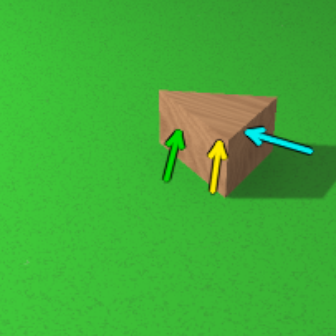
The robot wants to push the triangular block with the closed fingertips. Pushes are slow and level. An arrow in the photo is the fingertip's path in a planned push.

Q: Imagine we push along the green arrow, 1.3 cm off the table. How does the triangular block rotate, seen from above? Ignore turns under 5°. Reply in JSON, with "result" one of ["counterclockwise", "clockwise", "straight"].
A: {"result": "clockwise"}
